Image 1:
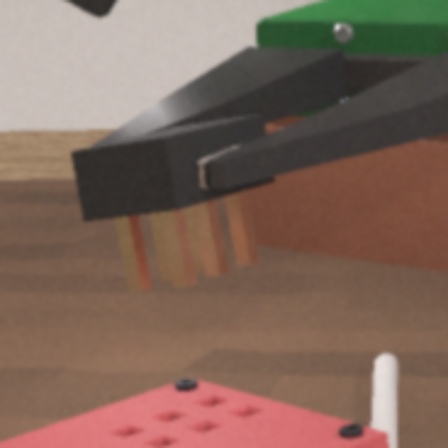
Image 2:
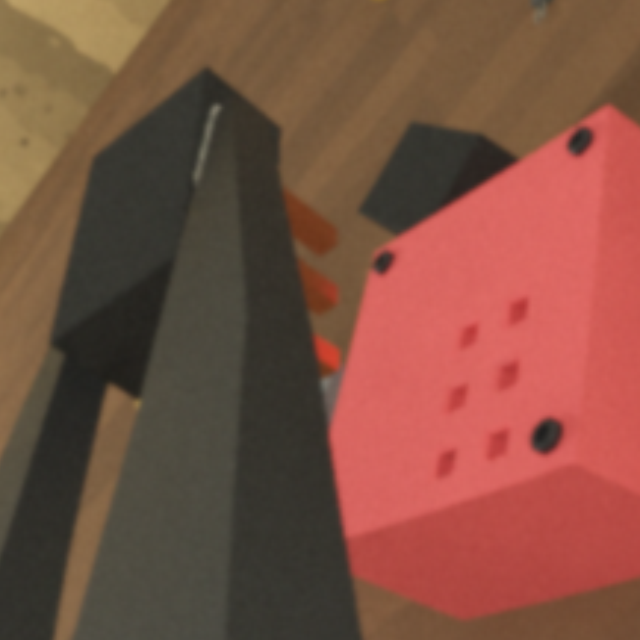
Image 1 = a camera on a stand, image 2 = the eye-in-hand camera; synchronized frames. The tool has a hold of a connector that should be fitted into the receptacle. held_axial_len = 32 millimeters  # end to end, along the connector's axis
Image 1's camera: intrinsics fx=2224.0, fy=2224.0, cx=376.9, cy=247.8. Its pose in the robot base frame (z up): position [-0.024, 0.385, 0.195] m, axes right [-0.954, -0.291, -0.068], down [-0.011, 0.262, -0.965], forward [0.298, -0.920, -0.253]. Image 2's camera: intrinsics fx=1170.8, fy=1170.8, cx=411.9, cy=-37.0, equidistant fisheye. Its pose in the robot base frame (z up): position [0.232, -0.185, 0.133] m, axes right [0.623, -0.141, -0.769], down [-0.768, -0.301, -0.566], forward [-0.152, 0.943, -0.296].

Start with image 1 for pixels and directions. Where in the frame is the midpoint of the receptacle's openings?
(186, 421)
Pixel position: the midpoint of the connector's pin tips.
(195, 277)
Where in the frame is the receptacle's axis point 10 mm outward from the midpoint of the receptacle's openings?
(182, 378)
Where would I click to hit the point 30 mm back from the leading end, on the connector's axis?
(169, 141)
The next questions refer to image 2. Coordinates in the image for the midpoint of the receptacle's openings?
(479, 385)
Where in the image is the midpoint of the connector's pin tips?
(298, 320)
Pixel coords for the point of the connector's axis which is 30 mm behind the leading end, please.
(140, 206)
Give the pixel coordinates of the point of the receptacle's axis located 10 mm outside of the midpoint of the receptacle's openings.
(430, 357)
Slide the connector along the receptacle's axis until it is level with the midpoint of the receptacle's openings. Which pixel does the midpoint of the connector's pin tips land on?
(466, 413)
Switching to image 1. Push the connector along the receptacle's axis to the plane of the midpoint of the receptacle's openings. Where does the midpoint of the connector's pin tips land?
(208, 417)
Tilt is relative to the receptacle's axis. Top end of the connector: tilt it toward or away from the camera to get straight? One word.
toward
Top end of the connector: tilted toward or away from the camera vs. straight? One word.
away
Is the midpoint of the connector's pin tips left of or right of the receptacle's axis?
Right
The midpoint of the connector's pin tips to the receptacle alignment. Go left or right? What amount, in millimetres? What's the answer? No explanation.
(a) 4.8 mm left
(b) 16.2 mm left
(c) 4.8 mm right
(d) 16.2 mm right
a
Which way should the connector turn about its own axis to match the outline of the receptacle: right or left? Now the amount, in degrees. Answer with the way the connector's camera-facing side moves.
Left, 16 deg
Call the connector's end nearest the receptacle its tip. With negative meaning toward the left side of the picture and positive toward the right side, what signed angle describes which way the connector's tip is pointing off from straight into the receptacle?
+5°
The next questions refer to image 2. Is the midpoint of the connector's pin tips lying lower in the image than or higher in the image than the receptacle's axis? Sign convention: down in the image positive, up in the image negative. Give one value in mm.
4.8
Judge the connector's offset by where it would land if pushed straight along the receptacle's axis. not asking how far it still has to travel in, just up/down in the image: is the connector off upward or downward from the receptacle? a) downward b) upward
a
